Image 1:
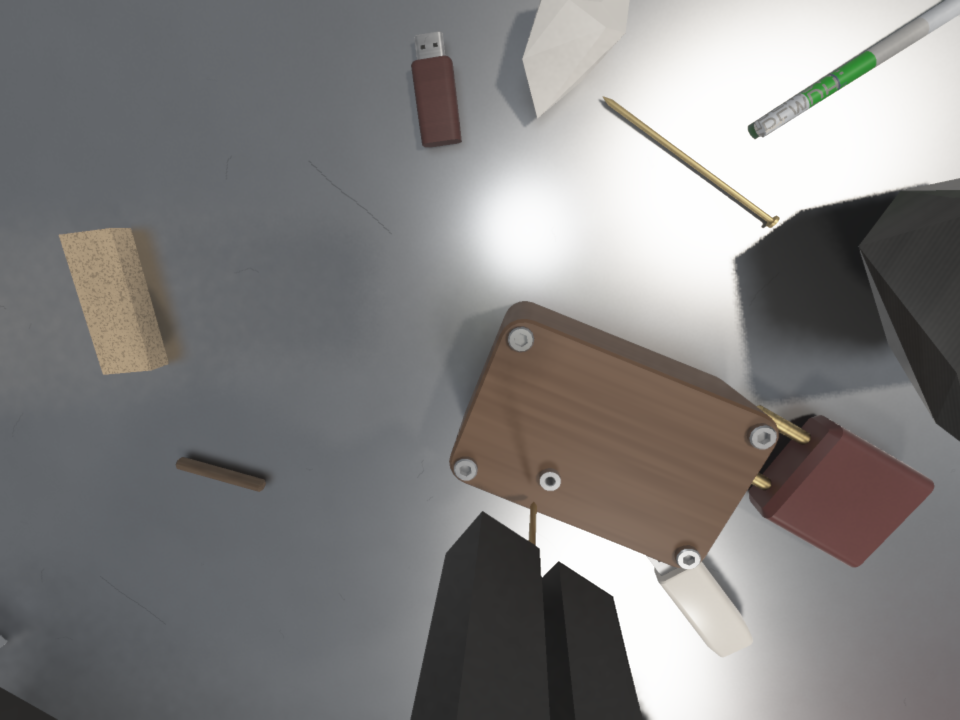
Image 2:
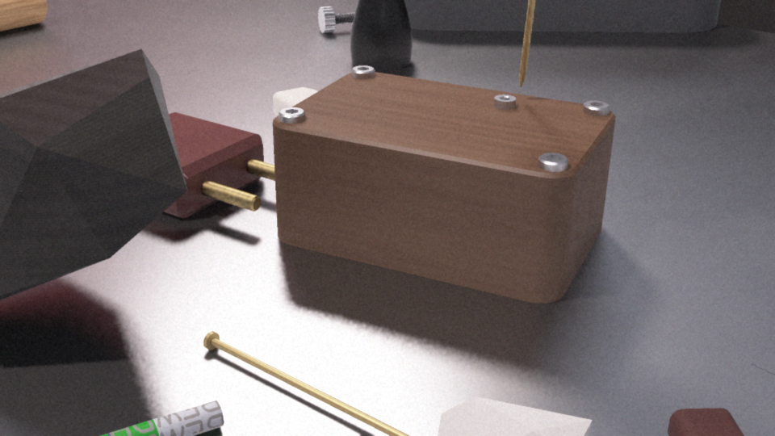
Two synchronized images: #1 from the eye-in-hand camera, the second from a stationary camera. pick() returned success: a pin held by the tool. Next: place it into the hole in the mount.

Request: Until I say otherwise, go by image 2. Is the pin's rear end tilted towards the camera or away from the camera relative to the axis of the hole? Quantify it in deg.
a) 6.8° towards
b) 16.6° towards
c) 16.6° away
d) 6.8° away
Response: a

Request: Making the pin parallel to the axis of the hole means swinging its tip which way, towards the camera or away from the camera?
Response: towards

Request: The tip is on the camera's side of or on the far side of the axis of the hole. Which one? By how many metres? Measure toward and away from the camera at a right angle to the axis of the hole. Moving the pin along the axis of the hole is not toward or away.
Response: far side, 0.0061 m

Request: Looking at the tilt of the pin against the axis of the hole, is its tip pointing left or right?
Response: left

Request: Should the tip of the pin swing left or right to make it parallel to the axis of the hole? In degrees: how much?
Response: right, 2.5°

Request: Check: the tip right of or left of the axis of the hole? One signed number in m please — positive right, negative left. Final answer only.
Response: +0.0039

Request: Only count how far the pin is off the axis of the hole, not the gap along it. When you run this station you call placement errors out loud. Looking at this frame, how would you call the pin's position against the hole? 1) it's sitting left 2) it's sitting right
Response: 2
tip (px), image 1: x=533, y=501
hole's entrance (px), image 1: x=550, y=481
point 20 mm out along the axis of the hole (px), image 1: x=554, y=524
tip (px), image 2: x=520, y=86
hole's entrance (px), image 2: x=505, y=98
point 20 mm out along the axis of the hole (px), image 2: x=510, y=23
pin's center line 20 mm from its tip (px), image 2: x=530, y=15
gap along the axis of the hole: 0.0013 m
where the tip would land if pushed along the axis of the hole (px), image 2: x=520, y=91
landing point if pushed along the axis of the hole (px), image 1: x=533, y=499
